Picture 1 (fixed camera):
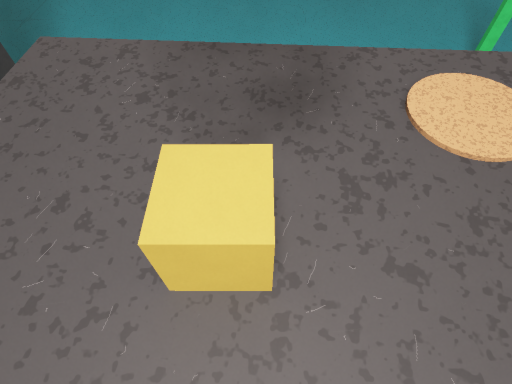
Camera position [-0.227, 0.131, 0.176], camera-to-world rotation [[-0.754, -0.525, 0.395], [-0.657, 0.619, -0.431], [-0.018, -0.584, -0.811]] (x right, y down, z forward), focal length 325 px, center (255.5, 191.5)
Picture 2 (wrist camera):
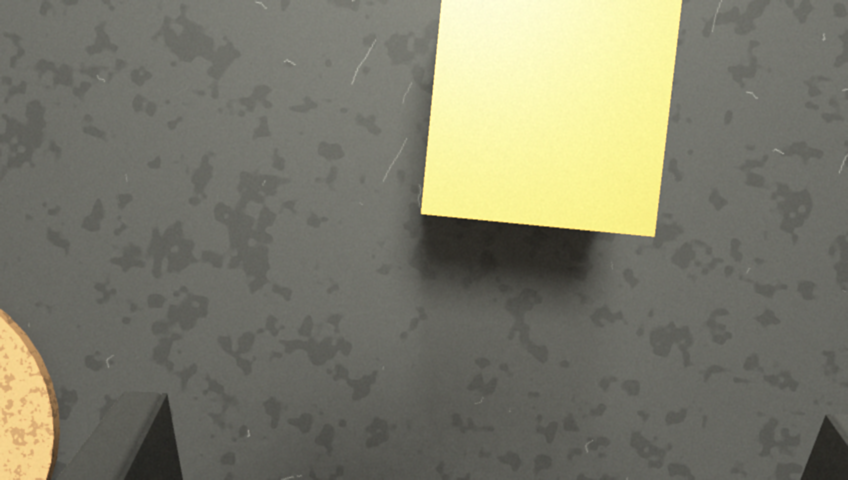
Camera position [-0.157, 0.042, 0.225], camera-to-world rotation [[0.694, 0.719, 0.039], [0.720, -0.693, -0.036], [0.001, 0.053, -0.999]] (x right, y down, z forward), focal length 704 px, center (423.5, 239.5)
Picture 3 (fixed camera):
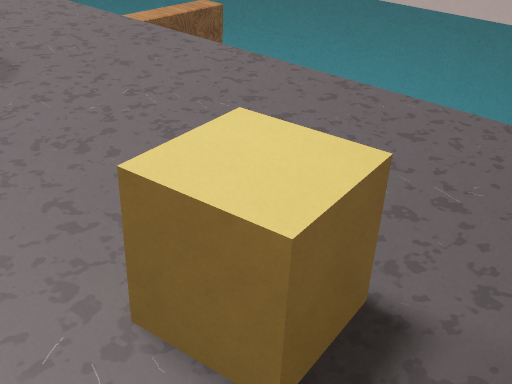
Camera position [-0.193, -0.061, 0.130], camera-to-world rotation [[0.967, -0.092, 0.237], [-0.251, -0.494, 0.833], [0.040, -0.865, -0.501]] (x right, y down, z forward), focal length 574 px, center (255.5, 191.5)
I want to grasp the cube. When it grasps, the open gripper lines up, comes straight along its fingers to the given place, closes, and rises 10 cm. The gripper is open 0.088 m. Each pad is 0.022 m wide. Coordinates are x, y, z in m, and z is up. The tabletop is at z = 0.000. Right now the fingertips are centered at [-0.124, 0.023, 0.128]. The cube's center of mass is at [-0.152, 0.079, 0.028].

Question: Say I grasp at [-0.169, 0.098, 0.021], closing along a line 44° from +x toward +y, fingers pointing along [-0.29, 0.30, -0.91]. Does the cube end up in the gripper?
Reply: Yes
